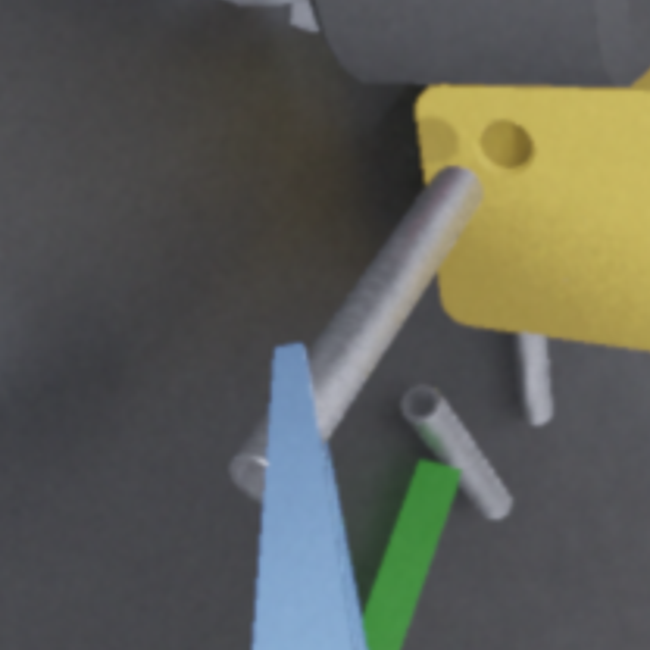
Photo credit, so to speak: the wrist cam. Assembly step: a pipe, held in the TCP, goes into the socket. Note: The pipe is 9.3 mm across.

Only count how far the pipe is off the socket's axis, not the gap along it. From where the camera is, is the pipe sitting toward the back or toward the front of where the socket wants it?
front
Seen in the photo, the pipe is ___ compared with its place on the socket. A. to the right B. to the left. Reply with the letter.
B
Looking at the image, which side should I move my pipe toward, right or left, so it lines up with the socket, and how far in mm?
Right, 2.7 mm
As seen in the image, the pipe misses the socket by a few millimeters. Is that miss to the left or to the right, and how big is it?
To the left, 2.7 mm
